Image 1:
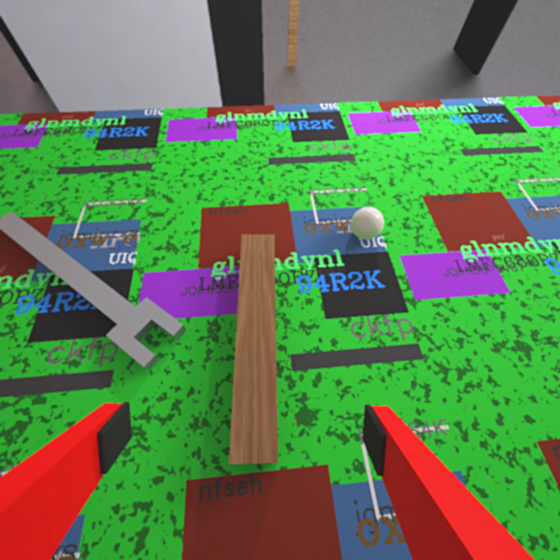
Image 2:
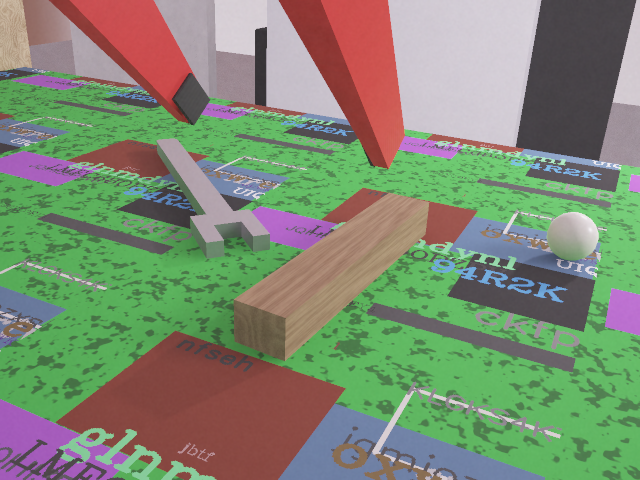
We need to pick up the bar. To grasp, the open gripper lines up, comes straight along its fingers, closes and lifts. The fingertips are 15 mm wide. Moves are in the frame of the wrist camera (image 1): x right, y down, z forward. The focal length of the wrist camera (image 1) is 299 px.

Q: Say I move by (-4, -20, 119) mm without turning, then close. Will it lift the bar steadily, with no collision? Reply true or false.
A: true

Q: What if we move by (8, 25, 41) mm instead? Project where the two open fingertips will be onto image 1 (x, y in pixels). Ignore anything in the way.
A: (186, 430) and (356, 431)

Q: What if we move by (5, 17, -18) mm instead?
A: (119, 501) and (395, 503)

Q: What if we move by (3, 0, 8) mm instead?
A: (148, 410) and (364, 412)
